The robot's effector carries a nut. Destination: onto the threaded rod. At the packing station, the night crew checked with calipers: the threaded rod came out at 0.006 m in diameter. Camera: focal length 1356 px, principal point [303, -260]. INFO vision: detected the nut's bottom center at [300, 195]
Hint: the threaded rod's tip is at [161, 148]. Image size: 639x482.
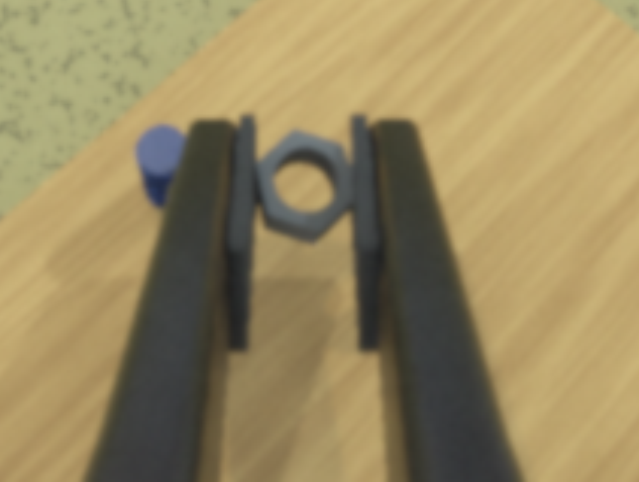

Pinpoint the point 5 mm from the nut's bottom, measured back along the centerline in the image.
[306, 179]

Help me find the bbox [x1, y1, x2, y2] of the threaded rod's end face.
[135, 123, 187, 173]

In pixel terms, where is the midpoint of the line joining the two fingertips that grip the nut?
[303, 160]

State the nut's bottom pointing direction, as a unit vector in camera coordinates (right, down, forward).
[-0.12, 0.60, 0.79]

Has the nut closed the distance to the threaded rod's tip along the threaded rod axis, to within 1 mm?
yes

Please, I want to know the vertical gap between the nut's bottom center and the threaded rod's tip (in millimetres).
1

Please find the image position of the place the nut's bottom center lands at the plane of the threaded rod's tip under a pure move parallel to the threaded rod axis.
[300, 198]

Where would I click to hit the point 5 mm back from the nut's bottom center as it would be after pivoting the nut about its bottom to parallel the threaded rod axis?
[300, 177]

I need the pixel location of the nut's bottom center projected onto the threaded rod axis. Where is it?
[160, 145]

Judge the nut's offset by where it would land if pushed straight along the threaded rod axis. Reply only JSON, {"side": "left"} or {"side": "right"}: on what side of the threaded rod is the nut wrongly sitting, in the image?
{"side": "right"}

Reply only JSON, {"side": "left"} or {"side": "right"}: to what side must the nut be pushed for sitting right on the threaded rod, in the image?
{"side": "left"}

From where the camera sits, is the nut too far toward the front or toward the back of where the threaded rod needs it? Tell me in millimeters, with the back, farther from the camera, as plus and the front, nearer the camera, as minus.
-8 mm

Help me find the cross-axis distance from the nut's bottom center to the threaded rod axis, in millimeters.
16
